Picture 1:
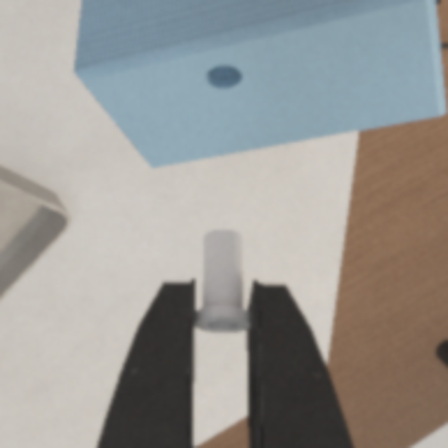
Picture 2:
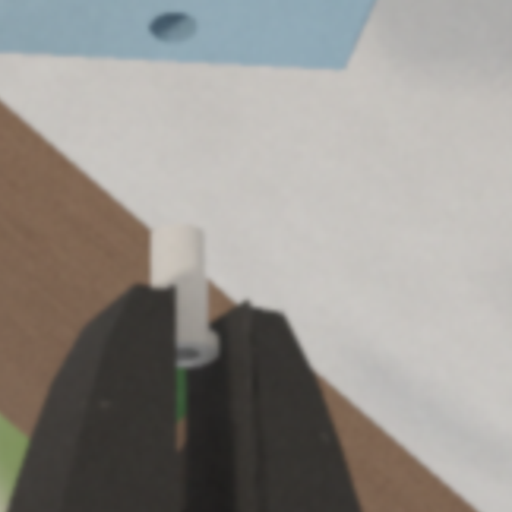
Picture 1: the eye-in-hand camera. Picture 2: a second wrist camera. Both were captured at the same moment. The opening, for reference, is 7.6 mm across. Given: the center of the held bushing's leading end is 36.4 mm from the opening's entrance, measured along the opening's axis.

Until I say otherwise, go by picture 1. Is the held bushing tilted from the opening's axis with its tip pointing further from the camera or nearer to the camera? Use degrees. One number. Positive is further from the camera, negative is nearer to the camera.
-1
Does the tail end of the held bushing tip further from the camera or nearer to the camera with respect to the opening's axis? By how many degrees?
Further, 1°
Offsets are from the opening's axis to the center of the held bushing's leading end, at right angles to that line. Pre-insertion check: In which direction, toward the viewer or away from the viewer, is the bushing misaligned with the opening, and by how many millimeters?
Away from the viewer, 1 mm
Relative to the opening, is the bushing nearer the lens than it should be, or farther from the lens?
Farther
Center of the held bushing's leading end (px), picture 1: (223, 237)
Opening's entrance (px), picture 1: (223, 77)
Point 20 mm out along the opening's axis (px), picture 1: (223, 159)
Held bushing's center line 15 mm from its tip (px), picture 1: (222, 313)
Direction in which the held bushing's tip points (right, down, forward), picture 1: [0.04, -0.91, 0.41]
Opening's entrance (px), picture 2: (173, 27)
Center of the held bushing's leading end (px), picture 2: (178, 235)
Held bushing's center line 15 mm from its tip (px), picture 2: (179, 337)
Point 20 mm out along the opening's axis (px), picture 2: (173, 138)
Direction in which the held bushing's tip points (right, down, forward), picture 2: [0.02, -0.90, 0.44]
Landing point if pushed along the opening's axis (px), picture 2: (177, 23)
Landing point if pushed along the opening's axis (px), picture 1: (223, 81)
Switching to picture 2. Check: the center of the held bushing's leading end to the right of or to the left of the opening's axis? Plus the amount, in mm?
Right, 1 mm
